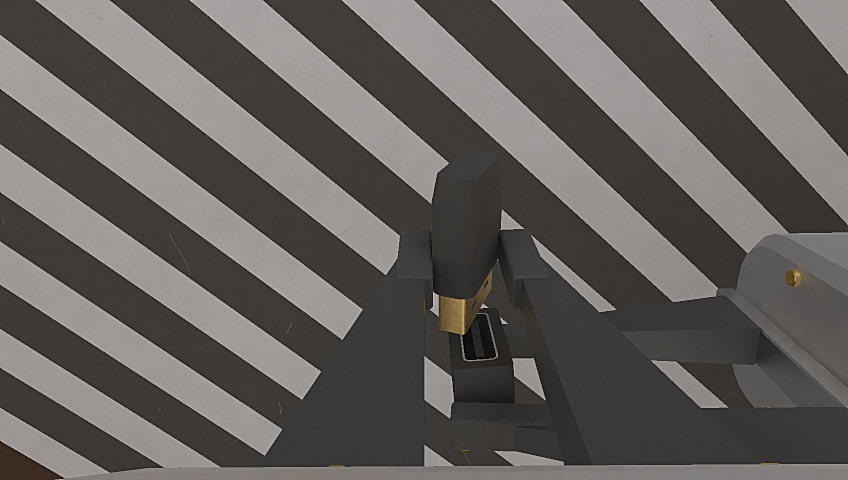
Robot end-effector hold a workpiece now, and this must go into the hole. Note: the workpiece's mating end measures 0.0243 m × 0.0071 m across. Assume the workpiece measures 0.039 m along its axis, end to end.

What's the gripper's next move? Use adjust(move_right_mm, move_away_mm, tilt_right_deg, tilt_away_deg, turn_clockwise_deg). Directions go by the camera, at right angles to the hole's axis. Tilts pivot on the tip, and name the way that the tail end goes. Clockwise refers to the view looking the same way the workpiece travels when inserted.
adjust(2.1, 1.3, -5, 7, -22)
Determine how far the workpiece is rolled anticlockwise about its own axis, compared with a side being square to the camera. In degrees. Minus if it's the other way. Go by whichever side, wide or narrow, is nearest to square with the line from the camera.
-17
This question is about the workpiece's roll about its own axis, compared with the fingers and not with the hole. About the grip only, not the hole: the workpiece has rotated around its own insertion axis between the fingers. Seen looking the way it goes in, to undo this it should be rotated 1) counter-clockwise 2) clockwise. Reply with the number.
1
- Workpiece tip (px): (466, 307)
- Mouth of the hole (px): (476, 335)
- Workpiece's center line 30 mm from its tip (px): (469, 200)
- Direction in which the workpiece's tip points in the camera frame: [0.01, 0.91, 0.42]
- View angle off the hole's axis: 61°
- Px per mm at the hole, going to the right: 3.7
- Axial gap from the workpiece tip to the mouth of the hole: 9 mm
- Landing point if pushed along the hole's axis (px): (468, 337)
